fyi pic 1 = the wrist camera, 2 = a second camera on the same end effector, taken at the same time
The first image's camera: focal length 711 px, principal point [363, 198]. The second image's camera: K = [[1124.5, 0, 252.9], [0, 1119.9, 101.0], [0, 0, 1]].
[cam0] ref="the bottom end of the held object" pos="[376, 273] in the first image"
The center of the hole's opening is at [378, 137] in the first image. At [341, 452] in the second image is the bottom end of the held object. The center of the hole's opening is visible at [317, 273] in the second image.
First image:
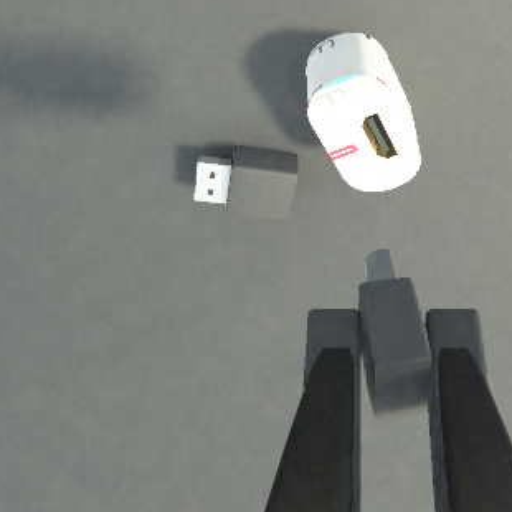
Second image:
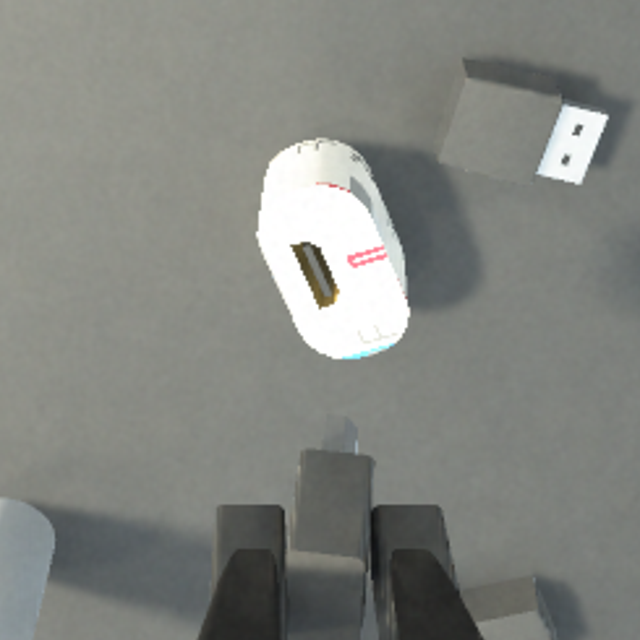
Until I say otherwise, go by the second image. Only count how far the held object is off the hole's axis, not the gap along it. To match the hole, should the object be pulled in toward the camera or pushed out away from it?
Pulled in

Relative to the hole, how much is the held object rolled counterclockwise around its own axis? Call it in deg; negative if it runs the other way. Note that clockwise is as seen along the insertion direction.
-22

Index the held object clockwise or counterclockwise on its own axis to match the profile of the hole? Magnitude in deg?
22 degrees counterclockwise

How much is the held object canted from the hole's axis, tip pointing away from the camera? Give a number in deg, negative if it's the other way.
-2
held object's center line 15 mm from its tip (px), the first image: [390, 335]
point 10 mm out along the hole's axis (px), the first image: [382, 165]
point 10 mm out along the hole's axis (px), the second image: [316, 306]
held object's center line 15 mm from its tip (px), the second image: [331, 533]
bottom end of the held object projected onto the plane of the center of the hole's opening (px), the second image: [342, 282]
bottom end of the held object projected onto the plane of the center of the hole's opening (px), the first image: [359, 133]
